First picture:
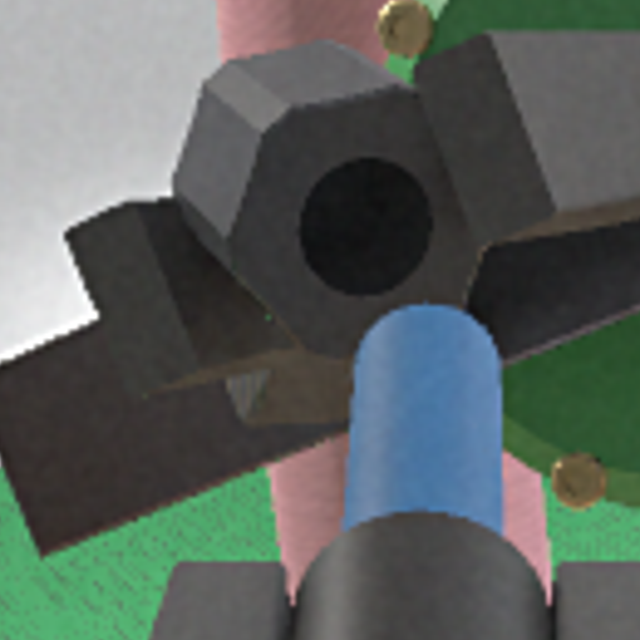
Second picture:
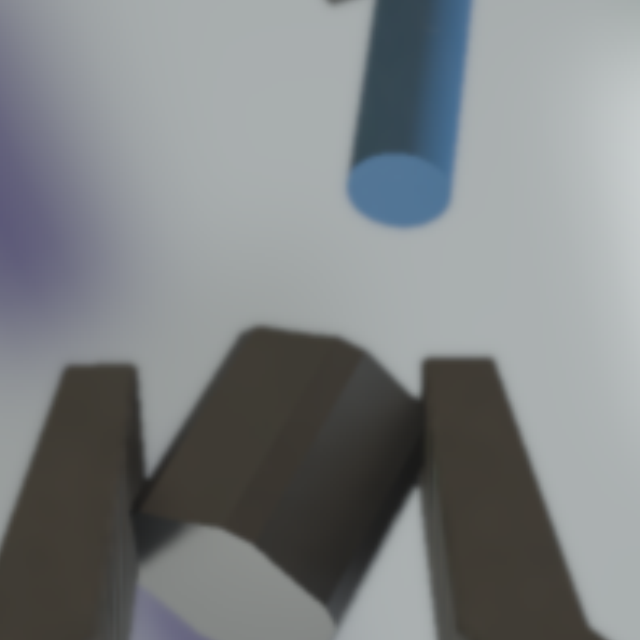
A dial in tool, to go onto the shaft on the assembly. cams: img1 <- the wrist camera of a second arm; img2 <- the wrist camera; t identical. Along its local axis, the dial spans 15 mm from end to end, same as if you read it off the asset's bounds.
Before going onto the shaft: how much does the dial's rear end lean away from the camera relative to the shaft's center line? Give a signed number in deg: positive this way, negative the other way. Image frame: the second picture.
2
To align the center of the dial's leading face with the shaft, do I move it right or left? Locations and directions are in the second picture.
right
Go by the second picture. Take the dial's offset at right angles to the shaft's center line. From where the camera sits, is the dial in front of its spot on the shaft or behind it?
behind
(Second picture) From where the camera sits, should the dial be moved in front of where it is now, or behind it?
in front
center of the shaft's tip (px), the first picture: (427, 372)
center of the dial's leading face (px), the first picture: (366, 227)
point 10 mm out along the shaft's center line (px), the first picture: (430, 293)
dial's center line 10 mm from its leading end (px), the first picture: (320, 189)
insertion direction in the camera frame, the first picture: [-0.01, 0.58, -0.82]
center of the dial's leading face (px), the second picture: (334, 402)
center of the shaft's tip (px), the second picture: (398, 192)
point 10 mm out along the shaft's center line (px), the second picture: (383, 307)
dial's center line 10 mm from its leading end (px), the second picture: (264, 523)
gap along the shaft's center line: 16 mm
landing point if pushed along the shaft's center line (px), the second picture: (361, 217)
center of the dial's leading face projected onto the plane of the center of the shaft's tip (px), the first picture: (356, 347)
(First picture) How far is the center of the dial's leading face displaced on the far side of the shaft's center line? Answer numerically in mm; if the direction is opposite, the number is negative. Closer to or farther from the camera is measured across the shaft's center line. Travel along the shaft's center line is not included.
-1
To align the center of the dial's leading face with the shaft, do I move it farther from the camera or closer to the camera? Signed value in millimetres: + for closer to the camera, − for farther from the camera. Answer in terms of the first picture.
-1
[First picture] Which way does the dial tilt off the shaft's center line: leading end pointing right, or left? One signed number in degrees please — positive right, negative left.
17
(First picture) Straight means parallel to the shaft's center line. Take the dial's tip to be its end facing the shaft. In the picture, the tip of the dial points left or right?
right
